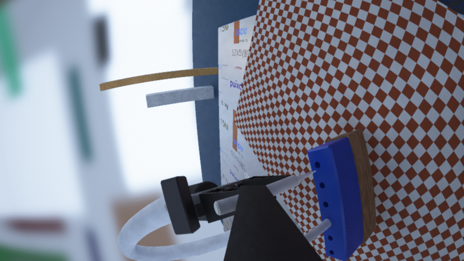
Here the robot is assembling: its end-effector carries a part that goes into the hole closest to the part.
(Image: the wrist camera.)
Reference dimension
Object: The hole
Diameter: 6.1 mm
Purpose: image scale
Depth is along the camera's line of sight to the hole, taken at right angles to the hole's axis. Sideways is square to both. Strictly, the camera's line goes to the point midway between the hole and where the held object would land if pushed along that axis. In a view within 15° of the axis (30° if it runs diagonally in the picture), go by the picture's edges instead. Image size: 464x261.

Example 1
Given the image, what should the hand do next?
Tilt the part's tail end 3° away from the camera, pivoting on its leading end. Move the part 3.7 mm up in the image and 2.5 mm away from the camera. Then guide it straight in.
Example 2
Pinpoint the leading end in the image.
[315, 170]
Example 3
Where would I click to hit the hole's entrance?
[317, 165]
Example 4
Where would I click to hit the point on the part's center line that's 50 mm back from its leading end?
[266, 192]
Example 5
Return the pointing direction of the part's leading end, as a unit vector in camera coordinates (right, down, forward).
[0.90, -0.13, 0.42]
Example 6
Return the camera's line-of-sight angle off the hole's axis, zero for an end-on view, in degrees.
43°
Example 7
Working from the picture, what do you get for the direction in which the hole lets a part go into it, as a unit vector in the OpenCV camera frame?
[0.90, -0.18, 0.39]
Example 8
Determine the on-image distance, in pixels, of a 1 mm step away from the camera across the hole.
0.9
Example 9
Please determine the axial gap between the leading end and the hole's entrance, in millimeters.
7.8 mm
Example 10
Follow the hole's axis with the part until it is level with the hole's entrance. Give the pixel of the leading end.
[321, 167]
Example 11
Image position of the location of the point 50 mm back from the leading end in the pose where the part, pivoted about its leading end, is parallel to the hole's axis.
[265, 194]
